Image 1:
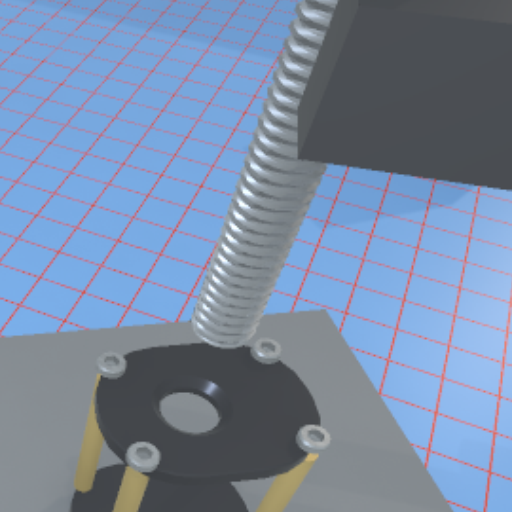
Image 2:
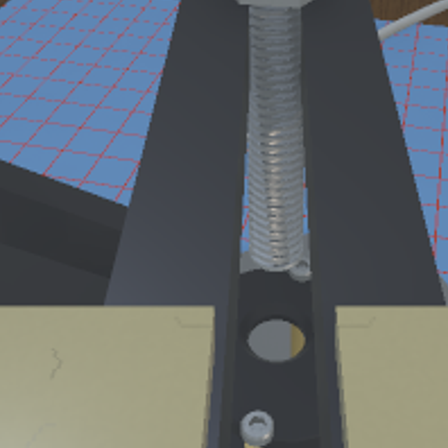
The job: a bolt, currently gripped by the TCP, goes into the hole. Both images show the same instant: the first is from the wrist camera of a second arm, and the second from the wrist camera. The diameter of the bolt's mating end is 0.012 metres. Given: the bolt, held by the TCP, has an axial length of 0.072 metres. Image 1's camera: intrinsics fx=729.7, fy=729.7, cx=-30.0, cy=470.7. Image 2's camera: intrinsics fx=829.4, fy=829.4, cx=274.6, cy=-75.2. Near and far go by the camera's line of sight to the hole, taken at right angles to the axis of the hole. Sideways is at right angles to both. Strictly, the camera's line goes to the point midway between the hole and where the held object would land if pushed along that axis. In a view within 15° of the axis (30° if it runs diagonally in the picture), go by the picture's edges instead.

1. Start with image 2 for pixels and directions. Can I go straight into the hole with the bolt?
Yes. It's lined up and straight, so slide it straight in.
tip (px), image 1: (221, 327)
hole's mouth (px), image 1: (192, 404)
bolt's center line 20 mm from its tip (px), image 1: (256, 236)
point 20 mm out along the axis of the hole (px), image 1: (219, 333)
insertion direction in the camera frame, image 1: [-0.01, 0.59, 0.80]
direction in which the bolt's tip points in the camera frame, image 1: [-0.01, 0.59, 0.81]
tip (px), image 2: (276, 253)
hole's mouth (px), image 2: (276, 331)
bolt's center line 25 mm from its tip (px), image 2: (276, 154)
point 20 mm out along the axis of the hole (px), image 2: (276, 259)
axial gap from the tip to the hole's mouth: 21.6 mm
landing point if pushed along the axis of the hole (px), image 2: (275, 331)
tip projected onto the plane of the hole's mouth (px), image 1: (191, 405)

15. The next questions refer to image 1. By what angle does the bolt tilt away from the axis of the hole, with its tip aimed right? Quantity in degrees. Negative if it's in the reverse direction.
-0.1

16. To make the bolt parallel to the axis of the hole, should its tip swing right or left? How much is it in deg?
0.1° right
